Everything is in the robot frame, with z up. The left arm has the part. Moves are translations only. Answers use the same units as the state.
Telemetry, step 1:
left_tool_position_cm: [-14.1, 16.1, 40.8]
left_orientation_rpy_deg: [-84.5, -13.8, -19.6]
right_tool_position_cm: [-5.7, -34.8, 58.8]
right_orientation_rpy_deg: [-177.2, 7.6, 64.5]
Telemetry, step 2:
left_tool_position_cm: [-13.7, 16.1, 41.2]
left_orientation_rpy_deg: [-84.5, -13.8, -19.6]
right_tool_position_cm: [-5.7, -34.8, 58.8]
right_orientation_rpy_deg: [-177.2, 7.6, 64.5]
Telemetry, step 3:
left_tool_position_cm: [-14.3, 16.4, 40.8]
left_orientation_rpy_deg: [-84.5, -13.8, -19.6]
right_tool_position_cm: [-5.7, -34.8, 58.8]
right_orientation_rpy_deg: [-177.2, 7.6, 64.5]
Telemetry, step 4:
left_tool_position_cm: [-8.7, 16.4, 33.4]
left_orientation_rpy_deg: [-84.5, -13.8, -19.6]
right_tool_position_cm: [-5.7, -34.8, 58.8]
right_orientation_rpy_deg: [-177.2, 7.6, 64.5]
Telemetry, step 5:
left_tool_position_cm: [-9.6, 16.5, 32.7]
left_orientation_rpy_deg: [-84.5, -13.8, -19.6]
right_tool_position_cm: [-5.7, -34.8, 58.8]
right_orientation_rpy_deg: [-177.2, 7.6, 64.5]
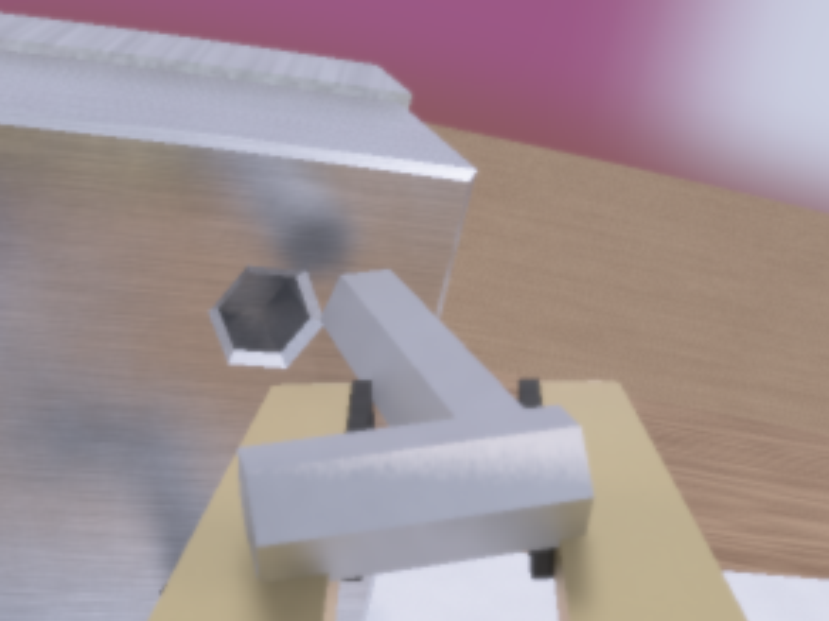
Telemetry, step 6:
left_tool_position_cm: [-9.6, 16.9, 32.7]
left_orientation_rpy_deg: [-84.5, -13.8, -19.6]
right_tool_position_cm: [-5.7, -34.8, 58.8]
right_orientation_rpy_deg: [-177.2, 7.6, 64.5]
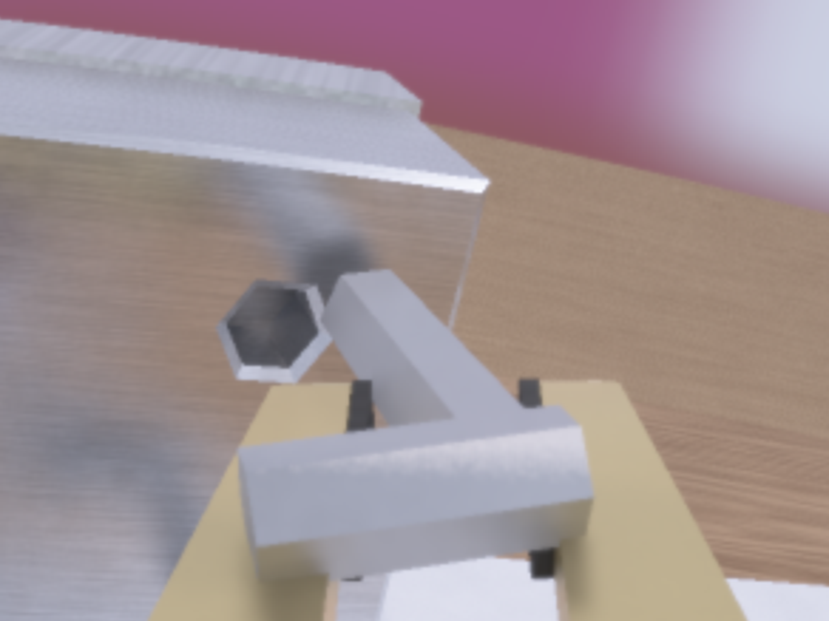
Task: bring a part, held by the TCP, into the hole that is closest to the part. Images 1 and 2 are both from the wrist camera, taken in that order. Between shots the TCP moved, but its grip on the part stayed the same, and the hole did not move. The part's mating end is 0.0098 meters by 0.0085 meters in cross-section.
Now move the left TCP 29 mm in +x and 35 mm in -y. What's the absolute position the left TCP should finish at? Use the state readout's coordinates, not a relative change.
[-6.7, 13.4, 32.7]
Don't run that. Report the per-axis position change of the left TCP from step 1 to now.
[4.5, 0.8, -8.1]
